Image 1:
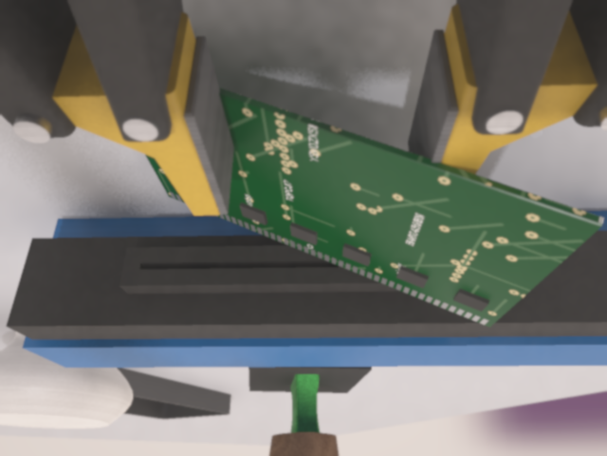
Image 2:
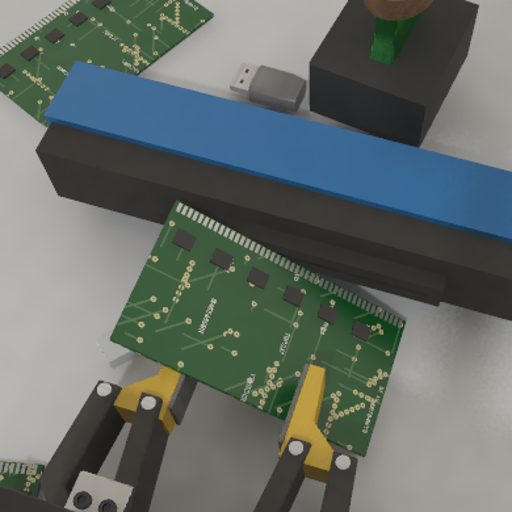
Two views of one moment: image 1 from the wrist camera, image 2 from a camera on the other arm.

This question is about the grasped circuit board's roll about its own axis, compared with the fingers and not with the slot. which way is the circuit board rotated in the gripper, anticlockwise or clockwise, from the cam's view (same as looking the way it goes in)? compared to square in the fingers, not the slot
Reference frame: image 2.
clockwise

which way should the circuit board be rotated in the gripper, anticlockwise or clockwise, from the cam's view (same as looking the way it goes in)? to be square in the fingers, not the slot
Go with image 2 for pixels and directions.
anticlockwise

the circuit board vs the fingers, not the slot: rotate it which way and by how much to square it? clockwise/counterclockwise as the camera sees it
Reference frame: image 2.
counterclockwise, 24.5°

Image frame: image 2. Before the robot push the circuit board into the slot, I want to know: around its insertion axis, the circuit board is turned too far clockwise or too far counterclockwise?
Too far clockwise

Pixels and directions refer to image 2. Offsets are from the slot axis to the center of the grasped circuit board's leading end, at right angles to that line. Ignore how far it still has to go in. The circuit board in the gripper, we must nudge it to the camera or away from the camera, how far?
To the camera, 2.8 mm.

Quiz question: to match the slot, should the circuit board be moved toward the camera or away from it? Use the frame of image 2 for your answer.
Toward it

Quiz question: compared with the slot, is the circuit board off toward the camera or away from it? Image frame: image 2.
Away from it
